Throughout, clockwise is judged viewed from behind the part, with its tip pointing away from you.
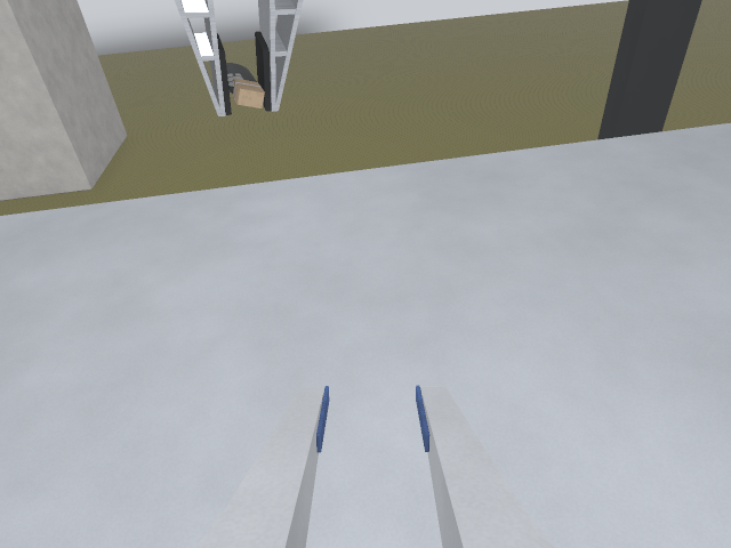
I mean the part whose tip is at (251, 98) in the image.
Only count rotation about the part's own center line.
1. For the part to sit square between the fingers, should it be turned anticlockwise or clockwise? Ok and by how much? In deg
clockwise, 14 degrees

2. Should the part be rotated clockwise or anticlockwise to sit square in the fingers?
clockwise
